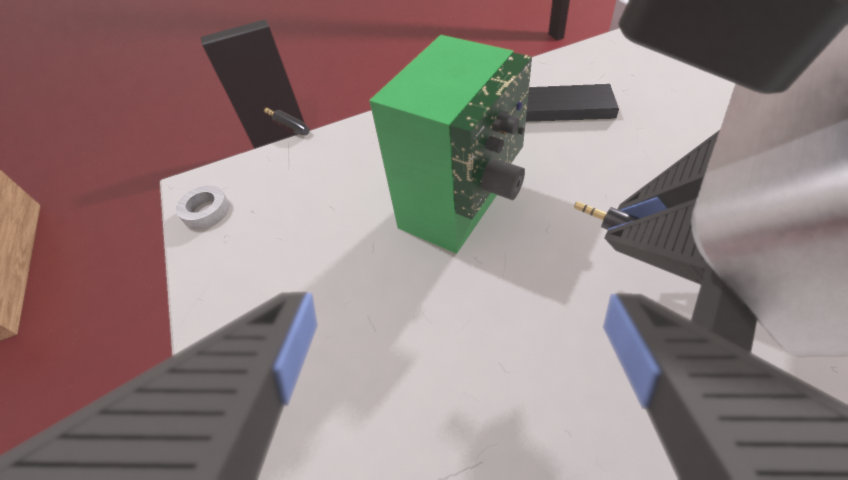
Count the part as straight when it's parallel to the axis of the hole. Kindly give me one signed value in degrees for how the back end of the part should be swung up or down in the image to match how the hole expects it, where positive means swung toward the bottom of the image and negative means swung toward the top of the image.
-4°
